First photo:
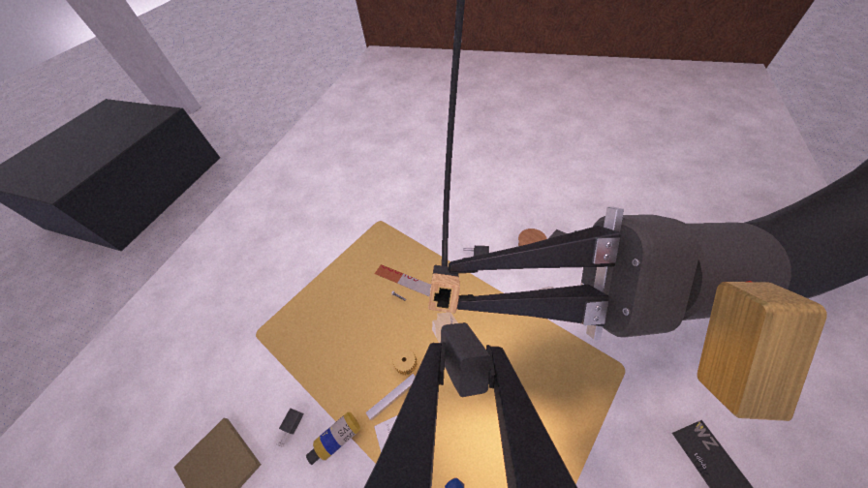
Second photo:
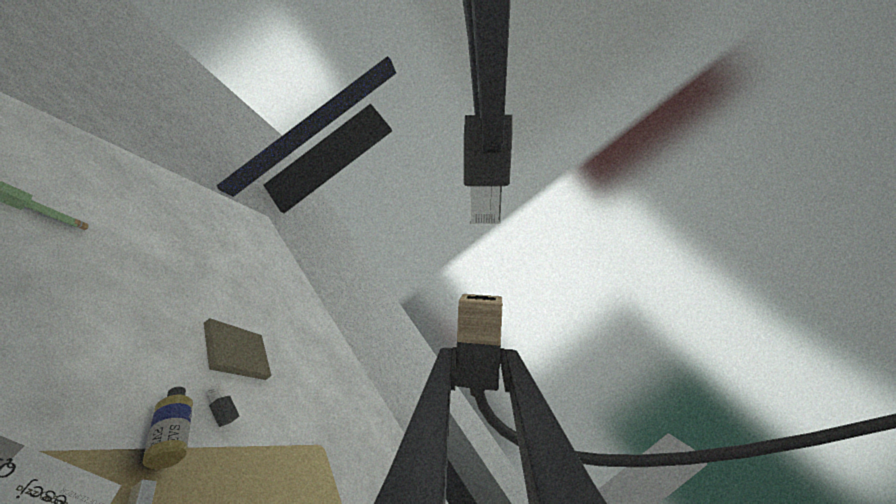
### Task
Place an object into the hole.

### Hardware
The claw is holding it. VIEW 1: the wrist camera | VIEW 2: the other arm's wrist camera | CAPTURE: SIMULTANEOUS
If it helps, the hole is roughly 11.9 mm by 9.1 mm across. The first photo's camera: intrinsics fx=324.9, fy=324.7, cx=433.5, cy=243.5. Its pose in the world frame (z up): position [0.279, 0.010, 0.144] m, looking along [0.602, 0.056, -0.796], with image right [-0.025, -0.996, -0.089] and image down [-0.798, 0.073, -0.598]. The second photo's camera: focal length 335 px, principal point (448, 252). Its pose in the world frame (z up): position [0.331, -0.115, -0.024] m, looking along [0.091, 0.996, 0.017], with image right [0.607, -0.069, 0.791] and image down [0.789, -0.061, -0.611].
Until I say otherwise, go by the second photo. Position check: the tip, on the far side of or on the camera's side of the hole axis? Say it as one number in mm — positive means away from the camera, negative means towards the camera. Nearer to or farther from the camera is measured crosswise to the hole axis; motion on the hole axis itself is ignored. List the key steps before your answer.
The second photo: tip at (484, 221), hole at (481, 298)
The first photo: tip at (443, 323), hole at (444, 298)
Let g be the gap along the axis, d the offset away from the second photo's camera, and s the offset to the right in the second photo
s ≈ 0.0 mm
In the second photo it looks 30.1 mm out along the axis: 0.98 g + 0.19 d = 30.1
In the first photo it looks -0.1 mm across the axis (right is positive): -1.0 d + 0.08 s = -0.1
Solving: g = 30.7 mm, d = 0.1 mm
So: 0.1

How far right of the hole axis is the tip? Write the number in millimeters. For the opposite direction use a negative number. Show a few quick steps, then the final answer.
Tip at (484, 221), hole at (481, 298)
Gap along the axis ≈ 30.6 mm
Pushed straight in, it lands at (481, 298)
Its miss has a component of 0.0 px left
Scale that way ≈ 2.5 px/mm
Offset = 0.0 / 2.5 = 0.0 mm
So: 0.0

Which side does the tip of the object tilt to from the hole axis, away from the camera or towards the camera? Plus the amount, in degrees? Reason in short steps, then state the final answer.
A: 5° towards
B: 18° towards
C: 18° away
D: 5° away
If it were straight, the object would be seen about 92° from end-on
It's seen about 74° from end-on
Its tail end leans 92 - 74 = 18° towards the camera, so its tip points away from the camera
So: C

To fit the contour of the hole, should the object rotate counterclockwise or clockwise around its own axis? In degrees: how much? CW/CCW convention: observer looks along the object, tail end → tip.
Clockwise, 6°

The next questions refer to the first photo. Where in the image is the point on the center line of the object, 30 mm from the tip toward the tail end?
(466, 361)

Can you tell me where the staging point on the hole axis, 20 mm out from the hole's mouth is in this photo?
(443, 313)

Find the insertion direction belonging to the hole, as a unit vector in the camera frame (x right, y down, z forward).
[0.04, -0.23, 0.97]

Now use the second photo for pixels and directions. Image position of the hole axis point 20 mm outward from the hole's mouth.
(483, 248)

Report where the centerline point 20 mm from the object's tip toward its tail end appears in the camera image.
(486, 170)

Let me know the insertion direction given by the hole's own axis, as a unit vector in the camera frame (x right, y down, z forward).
[-0.04, 1.00, 0.06]

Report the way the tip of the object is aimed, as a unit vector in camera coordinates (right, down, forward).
[0.01, 0.93, 0.36]

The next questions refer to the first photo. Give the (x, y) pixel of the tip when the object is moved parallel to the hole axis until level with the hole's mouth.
(443, 298)
